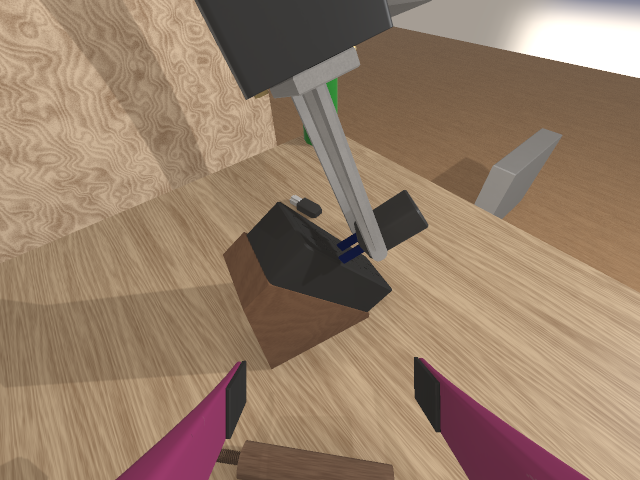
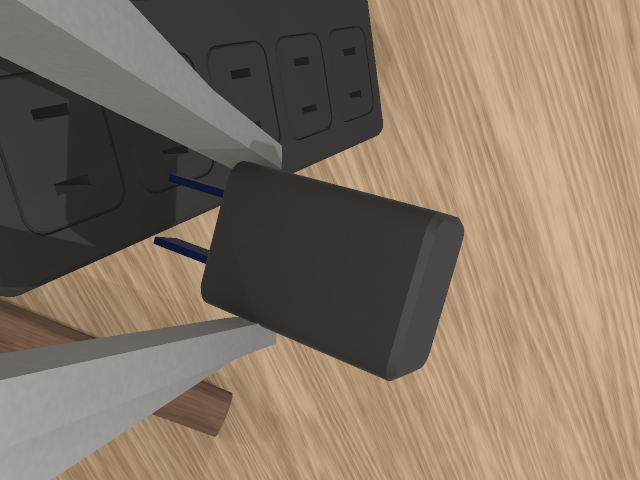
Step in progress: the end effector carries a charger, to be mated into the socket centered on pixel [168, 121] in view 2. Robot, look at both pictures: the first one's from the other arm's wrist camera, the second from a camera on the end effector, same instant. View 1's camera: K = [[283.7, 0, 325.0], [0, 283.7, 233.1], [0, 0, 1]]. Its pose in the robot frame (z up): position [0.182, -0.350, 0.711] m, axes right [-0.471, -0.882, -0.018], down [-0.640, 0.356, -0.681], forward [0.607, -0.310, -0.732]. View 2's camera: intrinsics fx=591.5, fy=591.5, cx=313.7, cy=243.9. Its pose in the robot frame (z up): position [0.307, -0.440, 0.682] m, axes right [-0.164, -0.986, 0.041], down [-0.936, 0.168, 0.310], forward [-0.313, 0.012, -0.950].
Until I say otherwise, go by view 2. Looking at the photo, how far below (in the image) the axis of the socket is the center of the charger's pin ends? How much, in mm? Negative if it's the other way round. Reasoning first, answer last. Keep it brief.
Leading end at (171, 210), socket at (168, 121)
Gap along the axis ≈ 3.4 mm
Pushed straight in, it lands at (160, 209)
Its miss has a component of 87.9 px down in the image
Scale that way ≈ 4.93 px/mm
Offset = 87.9 / 4.93 = 17.8 mm
=> 17.8
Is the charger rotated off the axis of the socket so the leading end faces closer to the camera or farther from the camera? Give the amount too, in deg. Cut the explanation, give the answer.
closer, 3°
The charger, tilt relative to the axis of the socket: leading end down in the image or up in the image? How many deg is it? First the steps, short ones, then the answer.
Leading end at (171, 210)
50 mm back along its center line: (394, 286)
If it were straight, that would be at (394, 215)
The difference has a component of 74.1 px down in the image
At about 6.31 px/mm, that's 74.1 / 6.31 = 11.7 mm
Its back end leans asin(11.7 / 50) = 14° that way, so its leading end points up in the image
=> up, 14°
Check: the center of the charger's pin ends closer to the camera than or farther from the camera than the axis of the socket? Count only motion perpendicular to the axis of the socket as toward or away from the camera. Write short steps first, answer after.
View 2: leading end at (171, 210), socket at (168, 121)
View 1: leading end at (339, 254), socket at (330, 244)
Let g be the gap along the axis, d the offset away from view 2's camera, and s the offset downward in view 2
s ≈ 17.8 mm
In view 2 it looks -2.1 mm out along the axis: 0.66 g + 0.74 d - 0.08 s = -2.1
In view 1 it looks 0.1 mm out along the axis: 0.98 g + 0.13 d - 0.15 s = 0.1
Solving: g = 3.3 mm, d = -3.9 mm
=> closer
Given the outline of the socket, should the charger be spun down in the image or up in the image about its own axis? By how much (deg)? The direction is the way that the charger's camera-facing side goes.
down, 24°
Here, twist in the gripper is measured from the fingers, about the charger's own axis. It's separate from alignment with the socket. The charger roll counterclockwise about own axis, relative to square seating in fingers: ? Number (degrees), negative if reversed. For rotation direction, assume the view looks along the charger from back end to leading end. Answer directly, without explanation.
1
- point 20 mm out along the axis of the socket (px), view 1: (350, 225)
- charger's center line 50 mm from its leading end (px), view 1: (407, 212)
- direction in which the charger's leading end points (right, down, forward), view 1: [-0.79, 0.52, 0.33]
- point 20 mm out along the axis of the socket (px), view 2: (241, 113)
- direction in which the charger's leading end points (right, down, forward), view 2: [-0.83, -0.27, 0.48]
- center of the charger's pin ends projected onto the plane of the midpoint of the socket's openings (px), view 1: (336, 257)
